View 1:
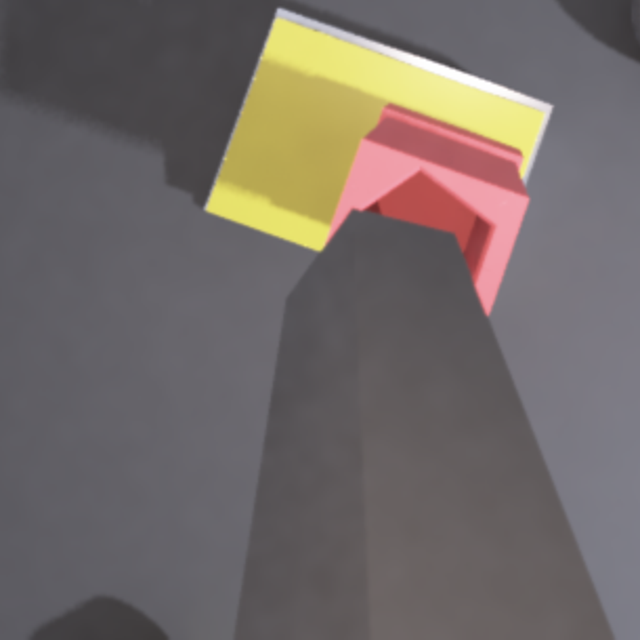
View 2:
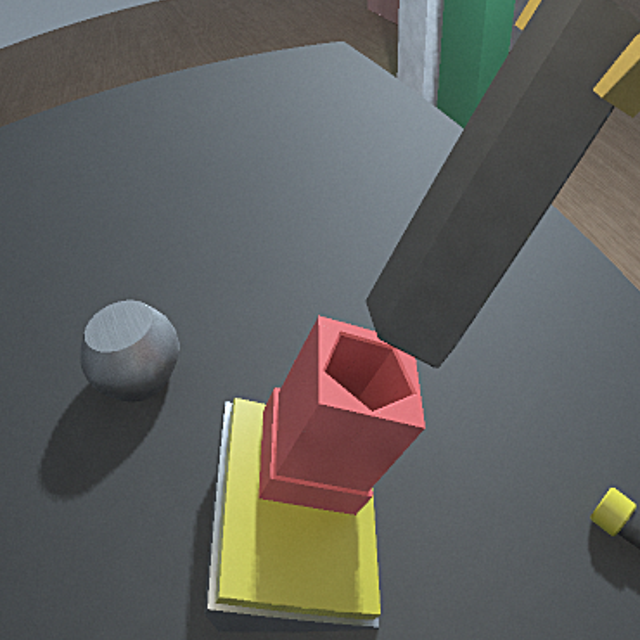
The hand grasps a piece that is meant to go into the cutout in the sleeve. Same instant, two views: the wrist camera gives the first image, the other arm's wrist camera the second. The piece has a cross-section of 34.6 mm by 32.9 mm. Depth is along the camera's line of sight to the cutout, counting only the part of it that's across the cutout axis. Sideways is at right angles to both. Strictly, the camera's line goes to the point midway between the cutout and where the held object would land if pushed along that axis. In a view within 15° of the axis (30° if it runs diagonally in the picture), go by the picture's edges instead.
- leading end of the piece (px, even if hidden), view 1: (380, 287)
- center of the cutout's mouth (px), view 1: (417, 249)
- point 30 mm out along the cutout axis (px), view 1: (404, 296)
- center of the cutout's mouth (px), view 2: (370, 369)
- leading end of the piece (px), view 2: (408, 334)
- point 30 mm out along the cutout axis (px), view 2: (408, 314)
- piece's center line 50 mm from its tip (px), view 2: (488, 206)
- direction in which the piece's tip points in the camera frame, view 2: [-0.43, 0.68, 0.60]
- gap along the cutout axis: 25.7 mm
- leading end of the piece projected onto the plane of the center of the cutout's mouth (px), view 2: (375, 381)
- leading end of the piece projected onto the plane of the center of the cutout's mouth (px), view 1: (394, 248)
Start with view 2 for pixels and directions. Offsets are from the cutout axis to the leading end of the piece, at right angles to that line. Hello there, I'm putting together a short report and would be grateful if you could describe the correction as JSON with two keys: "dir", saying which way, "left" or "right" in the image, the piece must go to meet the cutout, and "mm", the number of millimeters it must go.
{"dir": "left", "mm": 3.8}
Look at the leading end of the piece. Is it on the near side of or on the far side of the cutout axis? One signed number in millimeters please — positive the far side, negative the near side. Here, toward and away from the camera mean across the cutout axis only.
-3.6
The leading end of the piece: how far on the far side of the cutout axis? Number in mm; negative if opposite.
-3.6
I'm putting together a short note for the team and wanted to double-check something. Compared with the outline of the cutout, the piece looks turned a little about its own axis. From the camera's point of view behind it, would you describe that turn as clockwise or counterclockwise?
Counterclockwise
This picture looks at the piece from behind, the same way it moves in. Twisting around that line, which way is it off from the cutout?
Counterclockwise.
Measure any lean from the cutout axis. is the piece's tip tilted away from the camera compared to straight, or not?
no
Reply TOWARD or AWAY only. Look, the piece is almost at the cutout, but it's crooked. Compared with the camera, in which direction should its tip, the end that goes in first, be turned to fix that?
AWAY
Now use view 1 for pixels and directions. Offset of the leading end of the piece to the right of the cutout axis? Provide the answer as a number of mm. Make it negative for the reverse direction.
-5.0
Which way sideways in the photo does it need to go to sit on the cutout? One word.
right
